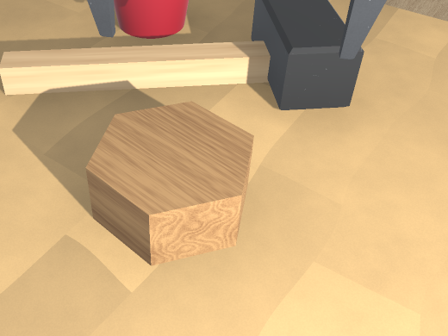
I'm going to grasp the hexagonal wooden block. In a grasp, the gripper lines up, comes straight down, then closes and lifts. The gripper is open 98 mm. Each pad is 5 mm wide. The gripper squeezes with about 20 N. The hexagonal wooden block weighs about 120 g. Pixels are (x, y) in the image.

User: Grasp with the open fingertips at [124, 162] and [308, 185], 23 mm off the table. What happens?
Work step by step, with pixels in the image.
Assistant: Way in: a finger hits the hexagonal wooden block at [115, 139].
Answer: A finger hits the hexagonal wooden block on the way in.
